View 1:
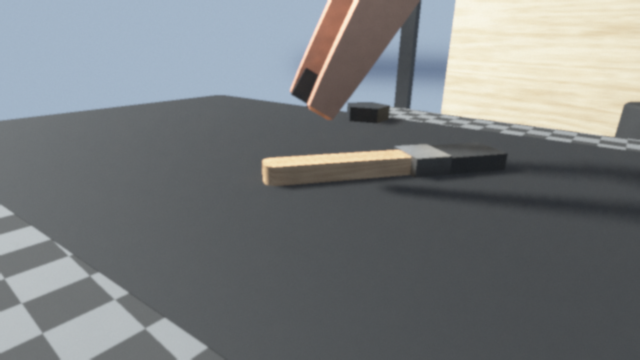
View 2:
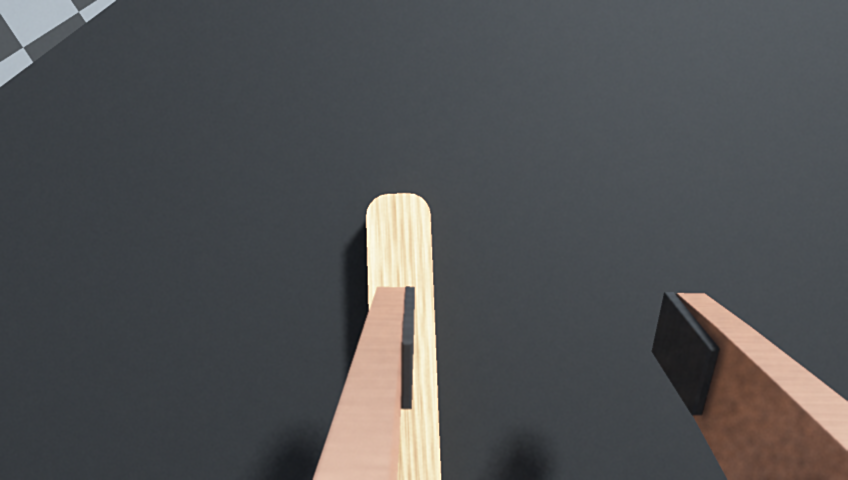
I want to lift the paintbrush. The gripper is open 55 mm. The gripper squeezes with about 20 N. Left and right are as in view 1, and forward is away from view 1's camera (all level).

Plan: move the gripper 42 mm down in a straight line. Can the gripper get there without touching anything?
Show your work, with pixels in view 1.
Path of the gripper's tip: [307, 105] to [306, 164]
Height above the table: 40 mm to -1 mm
After 25 mm, a finger hits the paintbrush at [325, 157].
Answer: No.
